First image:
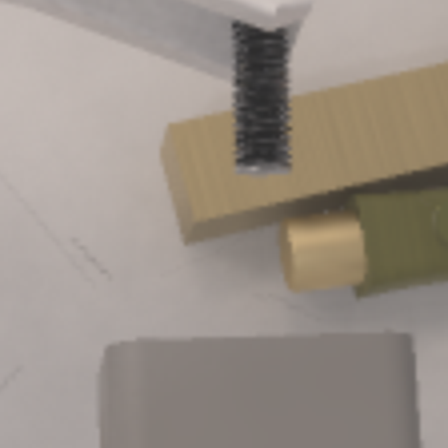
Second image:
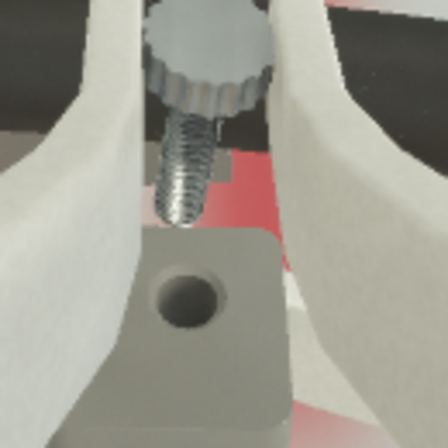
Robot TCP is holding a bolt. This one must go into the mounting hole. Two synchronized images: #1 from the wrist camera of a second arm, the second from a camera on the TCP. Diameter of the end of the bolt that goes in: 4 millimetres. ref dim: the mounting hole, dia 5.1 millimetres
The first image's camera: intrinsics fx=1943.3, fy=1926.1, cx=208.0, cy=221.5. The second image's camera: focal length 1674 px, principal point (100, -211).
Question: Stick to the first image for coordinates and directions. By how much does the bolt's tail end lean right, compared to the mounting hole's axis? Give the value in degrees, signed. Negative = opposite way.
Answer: 2
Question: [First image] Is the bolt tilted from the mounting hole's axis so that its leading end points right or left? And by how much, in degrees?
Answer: Left, 2°
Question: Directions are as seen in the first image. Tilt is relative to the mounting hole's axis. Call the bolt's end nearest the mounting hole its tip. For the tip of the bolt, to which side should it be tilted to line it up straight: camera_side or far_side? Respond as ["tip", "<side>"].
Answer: ["tip", "camera_side"]
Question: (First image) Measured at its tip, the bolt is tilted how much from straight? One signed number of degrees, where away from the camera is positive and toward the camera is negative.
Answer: +7°
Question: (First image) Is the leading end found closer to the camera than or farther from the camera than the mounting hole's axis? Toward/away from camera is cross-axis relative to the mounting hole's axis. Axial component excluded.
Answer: Farther
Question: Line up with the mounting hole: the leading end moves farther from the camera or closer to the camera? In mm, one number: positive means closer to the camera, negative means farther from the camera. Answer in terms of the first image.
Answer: 0.7
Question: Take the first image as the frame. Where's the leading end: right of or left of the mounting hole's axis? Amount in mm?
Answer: Left, 1.0 mm
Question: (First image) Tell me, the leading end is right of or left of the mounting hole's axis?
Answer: Left
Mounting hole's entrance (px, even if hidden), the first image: (288, 353)
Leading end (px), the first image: (263, 172)
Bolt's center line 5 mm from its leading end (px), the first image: (261, 97)
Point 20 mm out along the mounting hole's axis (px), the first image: (271, 53)
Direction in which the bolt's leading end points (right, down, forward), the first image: [0.02, 1.00, -0.09]
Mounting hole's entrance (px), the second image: (187, 296)
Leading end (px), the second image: (177, 208)
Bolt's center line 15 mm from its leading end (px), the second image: (204, 70)
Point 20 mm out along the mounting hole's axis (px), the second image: (188, 130)
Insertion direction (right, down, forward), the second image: [0.02, 0.79, 0.61]
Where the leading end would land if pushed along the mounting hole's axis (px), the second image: (177, 305)
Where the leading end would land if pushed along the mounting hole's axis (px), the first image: (273, 355)
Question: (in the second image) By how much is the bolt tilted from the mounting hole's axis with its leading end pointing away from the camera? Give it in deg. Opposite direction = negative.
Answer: -1
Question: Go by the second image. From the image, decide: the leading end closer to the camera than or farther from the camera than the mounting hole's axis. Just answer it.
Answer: Closer
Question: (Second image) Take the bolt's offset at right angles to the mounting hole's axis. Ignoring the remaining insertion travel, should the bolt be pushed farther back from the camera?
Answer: Yes.
